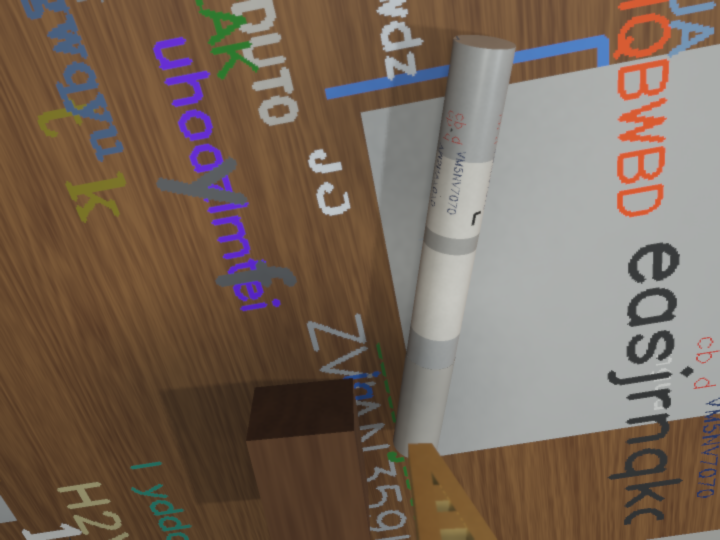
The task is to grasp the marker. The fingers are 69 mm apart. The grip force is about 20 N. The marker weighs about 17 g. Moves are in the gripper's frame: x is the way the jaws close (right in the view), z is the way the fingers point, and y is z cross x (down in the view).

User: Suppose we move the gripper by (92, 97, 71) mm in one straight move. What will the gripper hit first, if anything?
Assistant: Nothing
